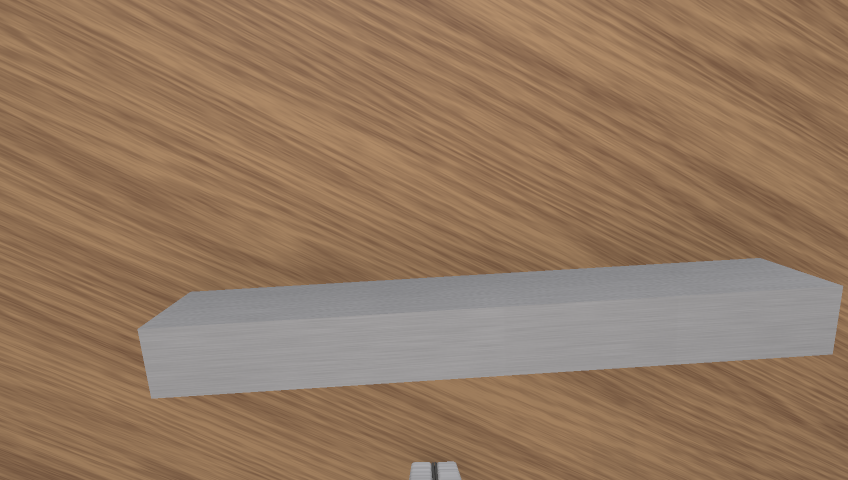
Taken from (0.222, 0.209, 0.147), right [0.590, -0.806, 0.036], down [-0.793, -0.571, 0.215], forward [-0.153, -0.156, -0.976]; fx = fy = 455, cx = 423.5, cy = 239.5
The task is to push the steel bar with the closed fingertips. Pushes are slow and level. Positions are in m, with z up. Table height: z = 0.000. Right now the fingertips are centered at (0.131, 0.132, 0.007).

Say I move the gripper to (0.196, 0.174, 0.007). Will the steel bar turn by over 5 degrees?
Yes
